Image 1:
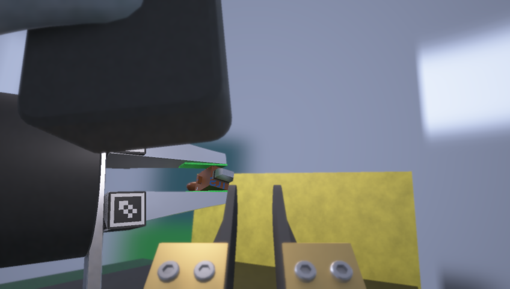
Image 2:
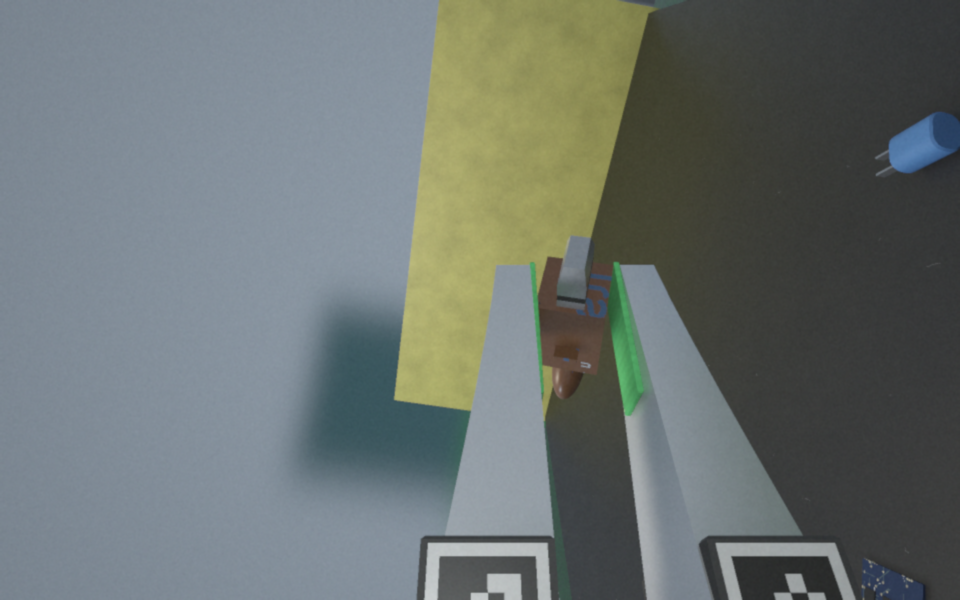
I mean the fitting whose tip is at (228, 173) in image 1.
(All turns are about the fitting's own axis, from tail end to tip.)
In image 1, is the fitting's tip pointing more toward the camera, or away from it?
Toward

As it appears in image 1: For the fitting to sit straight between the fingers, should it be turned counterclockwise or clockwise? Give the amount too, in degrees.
Counterclockwise, 14.7°

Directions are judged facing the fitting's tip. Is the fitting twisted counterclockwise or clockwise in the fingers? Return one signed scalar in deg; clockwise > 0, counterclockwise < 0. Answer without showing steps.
14.7

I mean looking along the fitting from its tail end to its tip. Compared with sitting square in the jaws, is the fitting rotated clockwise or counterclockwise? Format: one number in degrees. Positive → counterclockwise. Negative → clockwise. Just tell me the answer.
14.7
